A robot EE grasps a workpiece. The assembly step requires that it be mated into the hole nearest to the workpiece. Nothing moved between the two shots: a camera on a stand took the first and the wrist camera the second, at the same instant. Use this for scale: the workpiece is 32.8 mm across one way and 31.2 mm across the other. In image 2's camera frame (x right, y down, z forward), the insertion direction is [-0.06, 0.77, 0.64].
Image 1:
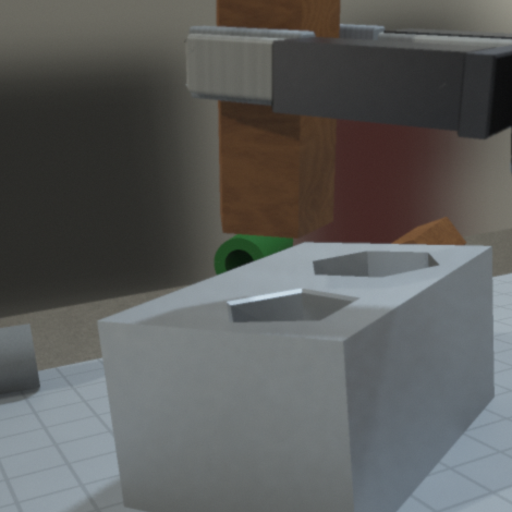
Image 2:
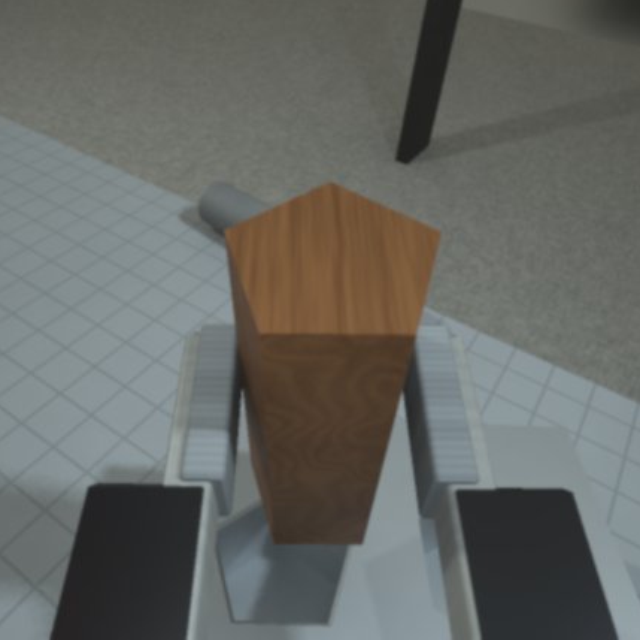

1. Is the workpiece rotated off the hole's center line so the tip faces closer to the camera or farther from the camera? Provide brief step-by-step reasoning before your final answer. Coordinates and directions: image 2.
If it were straight, the workpiece would be seen about 32° from end-on
It's seen about 23° from end-on
Its top leans 32 - 23 = 9° closer to the camera, so its tip points farther from the camera
=> Farther

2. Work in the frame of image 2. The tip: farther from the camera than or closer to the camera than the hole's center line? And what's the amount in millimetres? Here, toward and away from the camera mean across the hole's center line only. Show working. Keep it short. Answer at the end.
Image 2: tip at (317, 485), hole at (282, 555)
Image 1: tip at (271, 222), hole at (287, 305)
Let g be the gap along the axis, d the offset away from image 2's camera, and s the offset to the right in image 2
s ≈ 6.0 mm
In image 2 it looks 16.4 mm out along the axis: 0.43 g + 0.9 d - 0.04 s = 16.4
In image 1 it looks 23.4 mm out along the axis: 0.97 g + 0.15 d + 0.19 s = 23.4
Solving: g = 21.7 mm, d = 8.1 mm
=> 8.1 mm farther

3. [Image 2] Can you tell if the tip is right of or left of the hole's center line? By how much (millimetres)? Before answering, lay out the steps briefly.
Tip at (317, 485), hole at (282, 555)
Gap along the axis ≈ 21.7 mm
Pushed straight in, it lands at (309, 529)
Its miss has a component of 22.9 px right
Scale that way ≈ 3.82 px/mm
Offset = 22.9 / 3.82 = 6.0 mm
=> 6.0 mm right

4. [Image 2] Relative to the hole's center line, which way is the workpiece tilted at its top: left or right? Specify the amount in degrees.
2° left
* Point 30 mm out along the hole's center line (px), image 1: (278, 195)
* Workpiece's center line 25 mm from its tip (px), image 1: (272, 130)
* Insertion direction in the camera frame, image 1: [0.07, 0.96, 0.26]
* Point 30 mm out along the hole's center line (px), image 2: (290, 492)
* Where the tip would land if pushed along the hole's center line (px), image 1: (278, 298)

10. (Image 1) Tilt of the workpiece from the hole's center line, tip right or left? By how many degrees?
5° left
